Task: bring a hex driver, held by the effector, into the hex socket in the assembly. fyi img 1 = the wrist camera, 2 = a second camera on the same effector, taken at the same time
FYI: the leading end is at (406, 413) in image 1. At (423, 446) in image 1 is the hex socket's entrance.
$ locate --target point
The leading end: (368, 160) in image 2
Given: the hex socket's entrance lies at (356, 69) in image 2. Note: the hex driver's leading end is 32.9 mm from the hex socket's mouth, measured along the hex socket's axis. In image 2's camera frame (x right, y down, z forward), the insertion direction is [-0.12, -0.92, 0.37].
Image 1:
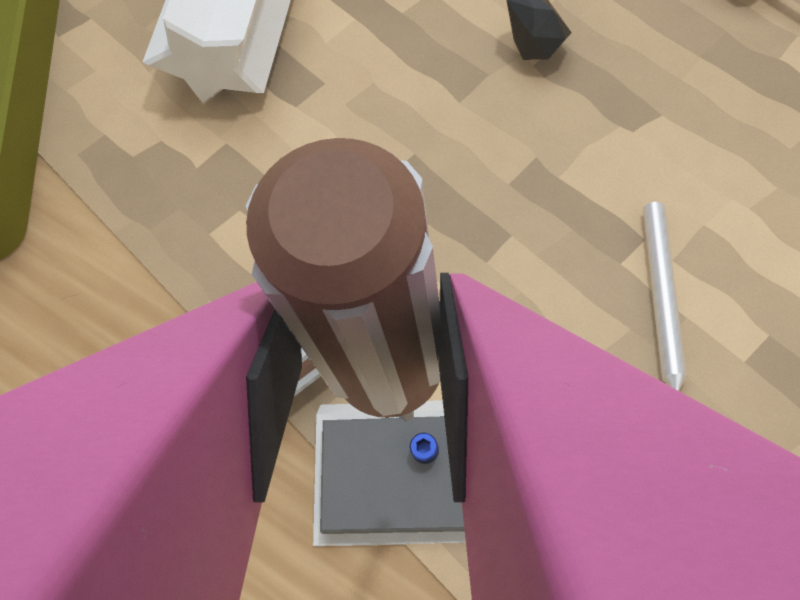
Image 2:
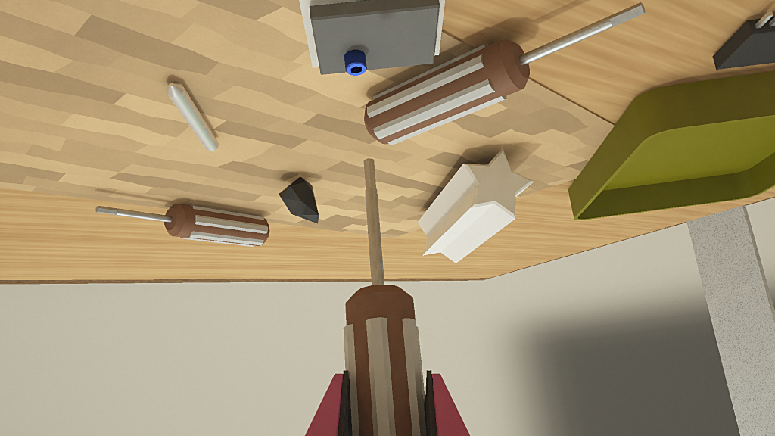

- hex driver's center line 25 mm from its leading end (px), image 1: (397, 388)
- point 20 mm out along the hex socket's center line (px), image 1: (415, 428)
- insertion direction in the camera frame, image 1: [0.12, 0.34, 0.93]
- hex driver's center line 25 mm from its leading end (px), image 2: (374, 236)
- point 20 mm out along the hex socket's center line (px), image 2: (362, 123)
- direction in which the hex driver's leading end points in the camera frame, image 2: [-0.08, -0.91, 0.41]
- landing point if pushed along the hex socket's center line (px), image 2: (358, 70)
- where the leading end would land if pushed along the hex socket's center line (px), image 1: (421, 444)

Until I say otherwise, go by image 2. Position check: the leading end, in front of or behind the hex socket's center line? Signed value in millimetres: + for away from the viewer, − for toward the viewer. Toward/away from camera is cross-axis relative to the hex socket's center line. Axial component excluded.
0.5

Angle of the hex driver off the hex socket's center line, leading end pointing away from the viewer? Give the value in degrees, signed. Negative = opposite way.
2

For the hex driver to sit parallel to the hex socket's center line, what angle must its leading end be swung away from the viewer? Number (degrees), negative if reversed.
-2
